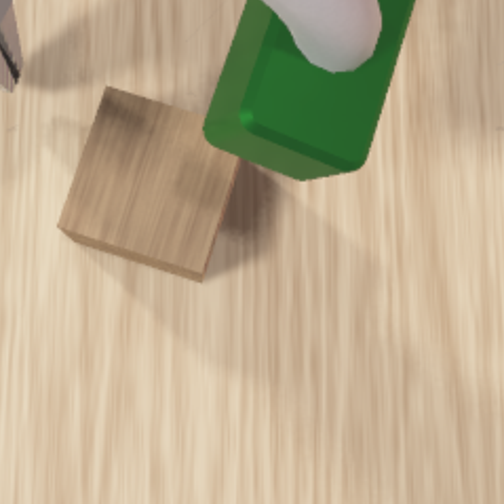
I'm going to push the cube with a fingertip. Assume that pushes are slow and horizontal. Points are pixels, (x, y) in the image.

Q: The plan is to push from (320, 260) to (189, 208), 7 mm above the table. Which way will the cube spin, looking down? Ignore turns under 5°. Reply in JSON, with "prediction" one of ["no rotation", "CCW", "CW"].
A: {"prediction": "no rotation"}
